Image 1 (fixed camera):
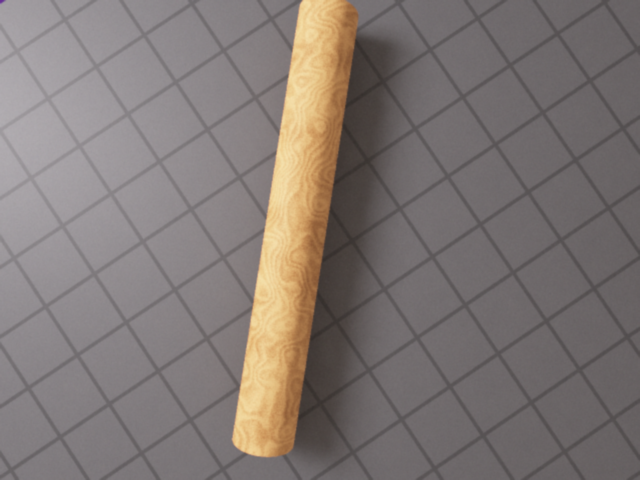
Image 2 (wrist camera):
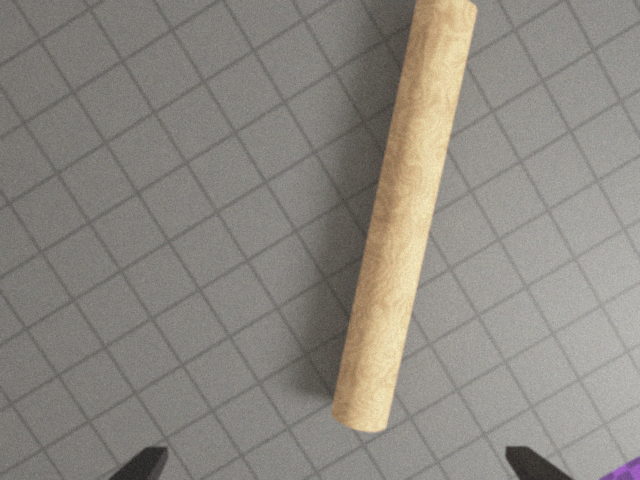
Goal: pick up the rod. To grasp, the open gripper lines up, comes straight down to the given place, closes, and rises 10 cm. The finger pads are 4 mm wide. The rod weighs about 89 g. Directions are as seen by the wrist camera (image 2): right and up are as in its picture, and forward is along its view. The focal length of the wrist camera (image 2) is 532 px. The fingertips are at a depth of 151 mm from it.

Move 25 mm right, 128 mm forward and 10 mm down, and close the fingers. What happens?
It's held firmly, and lifts cleanly.
